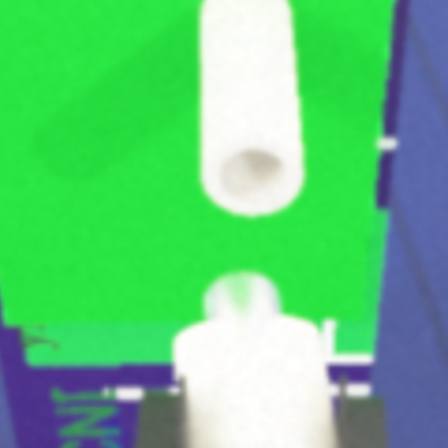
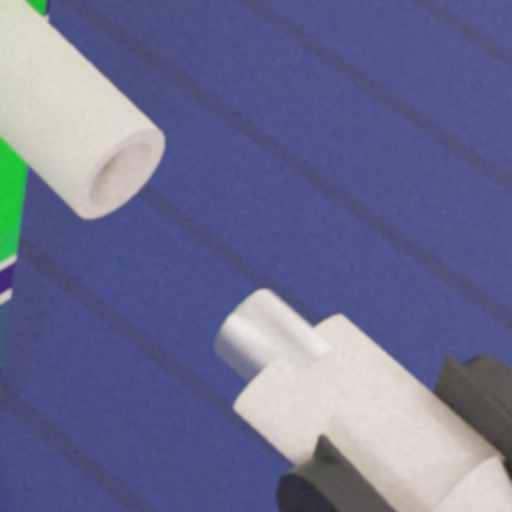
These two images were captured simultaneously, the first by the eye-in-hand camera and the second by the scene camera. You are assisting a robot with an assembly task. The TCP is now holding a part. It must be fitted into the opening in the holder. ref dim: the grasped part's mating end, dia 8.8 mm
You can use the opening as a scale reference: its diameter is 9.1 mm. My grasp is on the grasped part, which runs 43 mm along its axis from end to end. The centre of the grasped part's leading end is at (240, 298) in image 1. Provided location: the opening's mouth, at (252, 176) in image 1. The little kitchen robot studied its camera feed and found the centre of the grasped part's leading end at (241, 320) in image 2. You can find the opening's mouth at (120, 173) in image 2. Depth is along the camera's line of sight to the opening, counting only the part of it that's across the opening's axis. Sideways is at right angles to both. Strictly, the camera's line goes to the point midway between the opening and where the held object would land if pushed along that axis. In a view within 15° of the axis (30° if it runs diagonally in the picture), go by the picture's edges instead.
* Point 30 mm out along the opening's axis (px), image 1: (260, 340)
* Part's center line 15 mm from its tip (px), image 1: (254, 392)
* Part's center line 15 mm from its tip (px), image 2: (346, 413)
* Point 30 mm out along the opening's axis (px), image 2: (305, 356)
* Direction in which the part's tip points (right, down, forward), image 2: [-0.68, -0.61, 0.40]
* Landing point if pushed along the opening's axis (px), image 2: (105, 184)
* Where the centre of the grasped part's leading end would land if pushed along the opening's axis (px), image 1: (237, 178)

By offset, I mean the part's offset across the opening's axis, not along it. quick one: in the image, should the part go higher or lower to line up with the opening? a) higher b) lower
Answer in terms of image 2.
a

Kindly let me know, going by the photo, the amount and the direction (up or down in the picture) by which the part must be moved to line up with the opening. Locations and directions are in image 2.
Up, 2 mm

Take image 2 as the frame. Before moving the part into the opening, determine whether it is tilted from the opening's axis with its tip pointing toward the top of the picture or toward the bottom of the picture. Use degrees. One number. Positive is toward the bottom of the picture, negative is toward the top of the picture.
3

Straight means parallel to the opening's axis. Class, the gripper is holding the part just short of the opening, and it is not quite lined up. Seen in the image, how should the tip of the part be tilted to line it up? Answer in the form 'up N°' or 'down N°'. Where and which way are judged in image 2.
up 3°

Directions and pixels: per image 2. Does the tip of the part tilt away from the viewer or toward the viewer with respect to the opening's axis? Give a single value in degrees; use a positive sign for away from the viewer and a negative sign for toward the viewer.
-4

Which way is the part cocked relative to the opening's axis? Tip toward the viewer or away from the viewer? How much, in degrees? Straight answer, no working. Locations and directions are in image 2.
4° toward

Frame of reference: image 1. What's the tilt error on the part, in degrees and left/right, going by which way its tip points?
4° left

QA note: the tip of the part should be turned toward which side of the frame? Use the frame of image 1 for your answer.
Right
